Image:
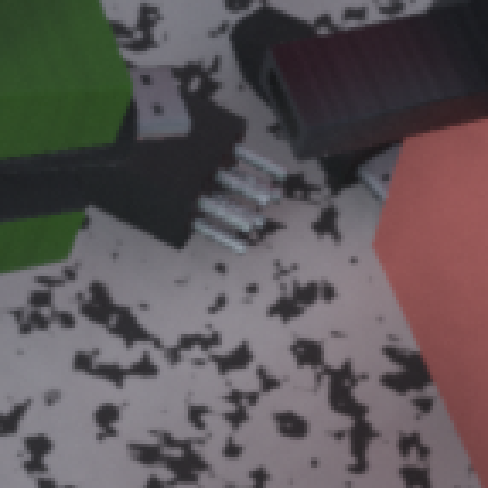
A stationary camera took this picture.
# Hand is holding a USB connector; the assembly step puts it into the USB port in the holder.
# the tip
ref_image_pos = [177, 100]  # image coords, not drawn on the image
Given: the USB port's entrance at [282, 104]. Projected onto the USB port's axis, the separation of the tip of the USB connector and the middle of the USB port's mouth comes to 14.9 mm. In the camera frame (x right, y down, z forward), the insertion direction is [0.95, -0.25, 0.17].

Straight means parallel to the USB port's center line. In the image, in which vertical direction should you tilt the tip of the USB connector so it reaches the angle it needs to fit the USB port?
Up
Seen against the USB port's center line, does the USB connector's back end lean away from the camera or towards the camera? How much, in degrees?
9° towards
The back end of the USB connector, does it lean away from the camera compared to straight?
No
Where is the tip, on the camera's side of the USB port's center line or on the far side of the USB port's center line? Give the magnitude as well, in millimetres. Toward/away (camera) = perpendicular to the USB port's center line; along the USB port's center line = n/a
11.2 mm to the camera's side
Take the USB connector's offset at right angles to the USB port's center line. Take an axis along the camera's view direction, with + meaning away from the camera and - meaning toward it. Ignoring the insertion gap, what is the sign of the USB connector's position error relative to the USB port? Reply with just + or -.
-
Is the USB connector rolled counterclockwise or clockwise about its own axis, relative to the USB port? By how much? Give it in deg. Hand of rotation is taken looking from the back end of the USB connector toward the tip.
2° clockwise
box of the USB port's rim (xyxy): [267, 68, 298, 140]
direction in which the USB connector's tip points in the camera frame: [0.93, -0.14, 0.35]
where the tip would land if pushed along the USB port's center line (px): [313, 69]
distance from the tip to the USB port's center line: 11.5 mm
